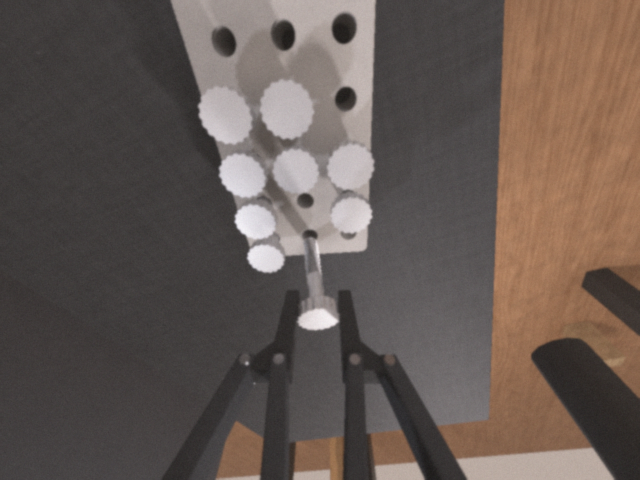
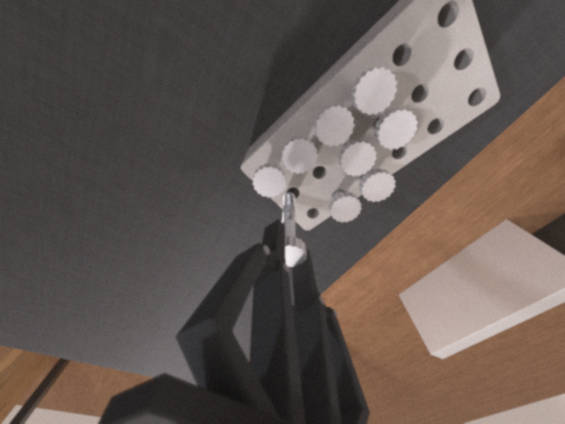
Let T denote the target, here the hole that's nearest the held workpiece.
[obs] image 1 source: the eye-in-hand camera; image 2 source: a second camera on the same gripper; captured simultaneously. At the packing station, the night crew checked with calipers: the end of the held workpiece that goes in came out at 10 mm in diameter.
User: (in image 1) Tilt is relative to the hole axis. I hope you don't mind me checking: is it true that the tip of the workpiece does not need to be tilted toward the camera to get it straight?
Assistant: Yes
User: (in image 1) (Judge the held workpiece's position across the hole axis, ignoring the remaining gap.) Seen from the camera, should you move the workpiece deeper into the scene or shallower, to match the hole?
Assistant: Shallower
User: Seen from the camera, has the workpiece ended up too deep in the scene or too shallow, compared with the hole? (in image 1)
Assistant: Too deep
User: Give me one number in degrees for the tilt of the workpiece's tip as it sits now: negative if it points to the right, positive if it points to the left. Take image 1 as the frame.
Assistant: +7.8°
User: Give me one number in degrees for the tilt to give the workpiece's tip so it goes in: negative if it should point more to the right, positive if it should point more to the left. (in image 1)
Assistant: -7.8°
